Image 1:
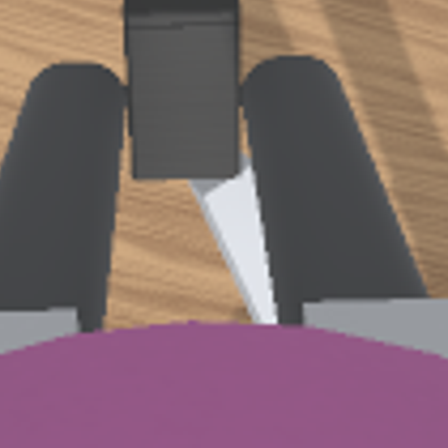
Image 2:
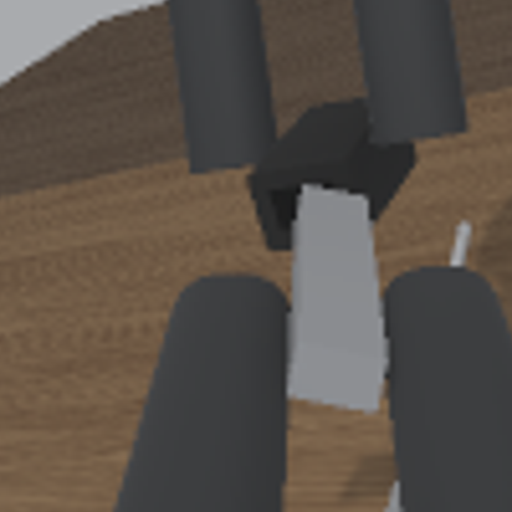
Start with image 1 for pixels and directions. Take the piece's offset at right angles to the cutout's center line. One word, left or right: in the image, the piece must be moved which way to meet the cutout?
left

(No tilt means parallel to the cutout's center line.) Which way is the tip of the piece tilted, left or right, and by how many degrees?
Left, 20 degrees

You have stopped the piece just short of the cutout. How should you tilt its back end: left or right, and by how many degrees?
Left, 20°

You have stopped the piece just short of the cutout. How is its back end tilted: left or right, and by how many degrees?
Right, 20°

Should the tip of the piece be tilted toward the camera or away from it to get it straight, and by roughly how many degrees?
Toward the camera, 6°
